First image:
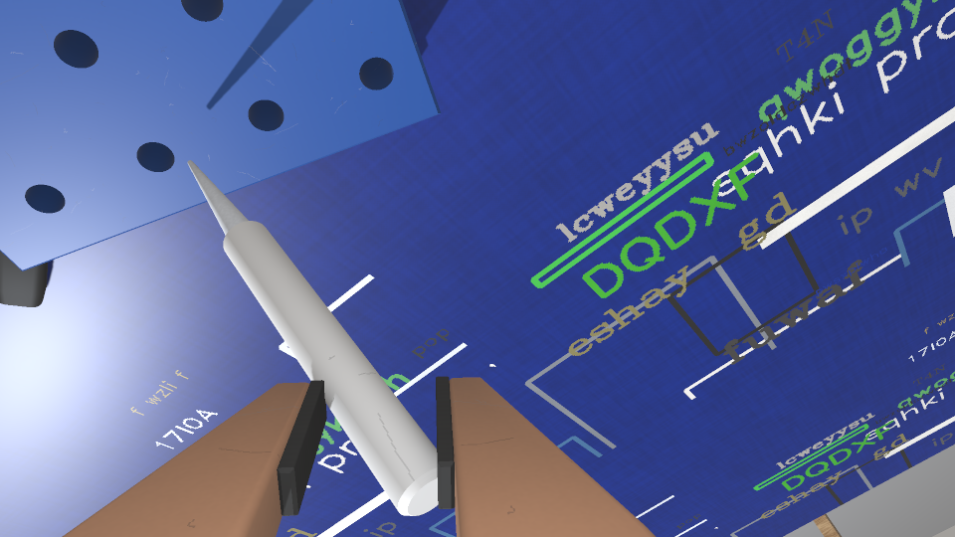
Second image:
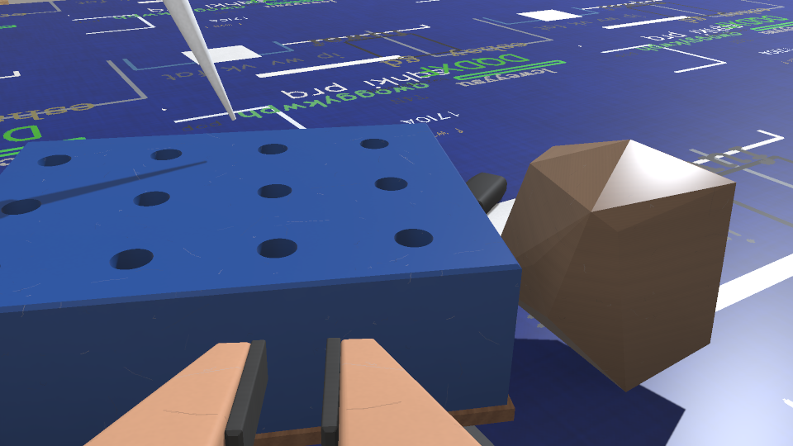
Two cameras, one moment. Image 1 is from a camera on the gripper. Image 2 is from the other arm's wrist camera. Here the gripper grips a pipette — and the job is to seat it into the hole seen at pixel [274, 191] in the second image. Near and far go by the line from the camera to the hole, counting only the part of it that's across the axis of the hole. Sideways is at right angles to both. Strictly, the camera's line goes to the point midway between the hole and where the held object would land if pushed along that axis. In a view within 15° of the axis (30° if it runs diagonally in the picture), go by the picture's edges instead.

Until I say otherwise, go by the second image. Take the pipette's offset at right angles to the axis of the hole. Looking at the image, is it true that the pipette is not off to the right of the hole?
Yes
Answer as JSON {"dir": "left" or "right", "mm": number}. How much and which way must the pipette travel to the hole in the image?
{"dir": "right", "mm": 8.7}
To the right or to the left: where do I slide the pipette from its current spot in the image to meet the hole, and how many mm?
To the right, 8.7 mm
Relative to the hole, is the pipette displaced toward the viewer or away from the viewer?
Away from the viewer
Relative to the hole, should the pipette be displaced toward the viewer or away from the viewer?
Toward the viewer
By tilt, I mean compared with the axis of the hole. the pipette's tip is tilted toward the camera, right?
yes
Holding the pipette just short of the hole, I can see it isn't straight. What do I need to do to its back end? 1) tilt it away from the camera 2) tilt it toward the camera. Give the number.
2
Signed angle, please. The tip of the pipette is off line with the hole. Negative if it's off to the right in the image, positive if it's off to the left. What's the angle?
-20°
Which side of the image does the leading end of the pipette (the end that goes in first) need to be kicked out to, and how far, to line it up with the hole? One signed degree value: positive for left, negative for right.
20°
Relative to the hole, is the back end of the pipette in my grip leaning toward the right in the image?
No
